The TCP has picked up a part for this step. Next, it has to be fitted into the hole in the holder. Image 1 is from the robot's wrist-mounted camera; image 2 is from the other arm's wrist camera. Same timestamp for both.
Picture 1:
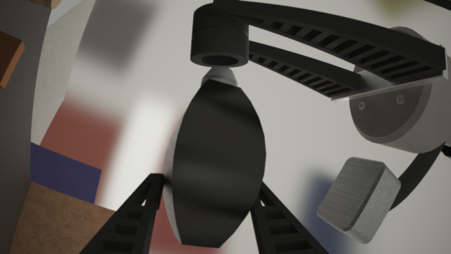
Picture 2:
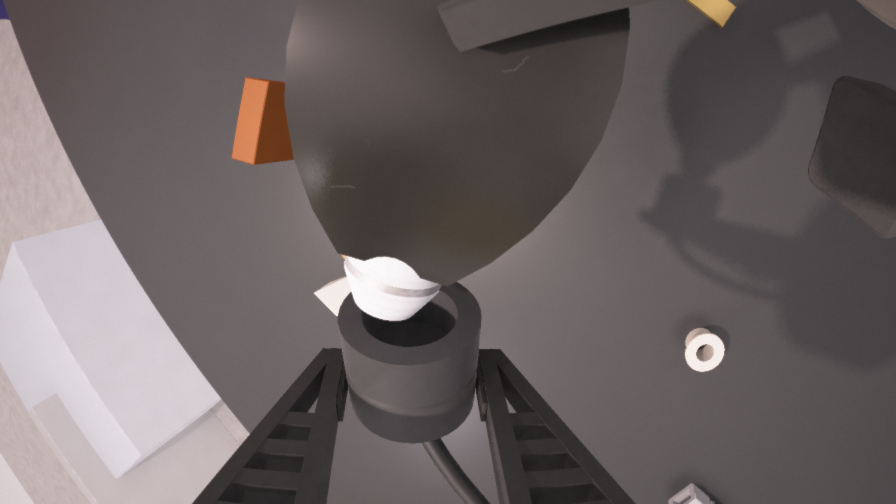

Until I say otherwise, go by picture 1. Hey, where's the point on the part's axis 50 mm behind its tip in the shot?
[204, 178]

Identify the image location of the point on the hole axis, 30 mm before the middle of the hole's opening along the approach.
[216, 126]

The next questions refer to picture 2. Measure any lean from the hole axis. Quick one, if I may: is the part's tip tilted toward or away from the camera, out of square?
Toward

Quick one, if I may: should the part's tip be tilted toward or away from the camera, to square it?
Away

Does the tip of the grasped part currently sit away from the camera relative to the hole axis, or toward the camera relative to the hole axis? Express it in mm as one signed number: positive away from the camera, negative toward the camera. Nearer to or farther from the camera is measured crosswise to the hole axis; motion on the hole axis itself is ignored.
-2

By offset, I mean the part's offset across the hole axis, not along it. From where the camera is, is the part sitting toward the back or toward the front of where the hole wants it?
front

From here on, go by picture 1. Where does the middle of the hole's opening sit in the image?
[219, 60]

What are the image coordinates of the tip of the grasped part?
[221, 72]

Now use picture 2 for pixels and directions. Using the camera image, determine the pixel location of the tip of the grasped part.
[384, 302]

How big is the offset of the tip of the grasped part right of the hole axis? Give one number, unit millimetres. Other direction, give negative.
-4

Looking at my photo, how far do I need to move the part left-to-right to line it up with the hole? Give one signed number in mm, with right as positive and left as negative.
+4 mm

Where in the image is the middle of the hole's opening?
[409, 313]

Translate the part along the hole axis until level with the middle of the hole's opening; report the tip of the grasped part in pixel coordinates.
[385, 320]

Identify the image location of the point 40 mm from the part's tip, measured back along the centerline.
[451, 78]

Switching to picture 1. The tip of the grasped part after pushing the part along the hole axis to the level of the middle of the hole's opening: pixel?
[222, 63]

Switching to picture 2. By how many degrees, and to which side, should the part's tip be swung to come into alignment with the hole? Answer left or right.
17 degrees, right

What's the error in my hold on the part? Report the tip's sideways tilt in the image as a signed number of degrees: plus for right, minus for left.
-17°
